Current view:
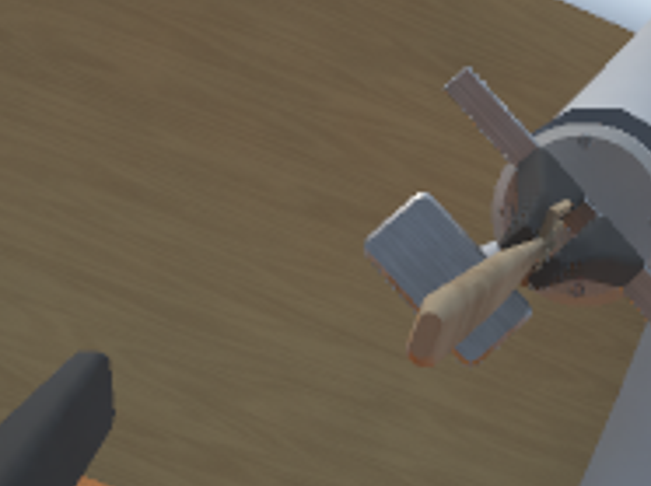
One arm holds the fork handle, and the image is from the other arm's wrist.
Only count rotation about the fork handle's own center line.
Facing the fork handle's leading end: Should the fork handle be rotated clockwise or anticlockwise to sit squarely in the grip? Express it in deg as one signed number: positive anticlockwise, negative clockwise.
-27
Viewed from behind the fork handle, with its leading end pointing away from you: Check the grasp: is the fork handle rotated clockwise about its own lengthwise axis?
Yes
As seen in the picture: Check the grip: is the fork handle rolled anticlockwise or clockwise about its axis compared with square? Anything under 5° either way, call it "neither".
Anticlockwise
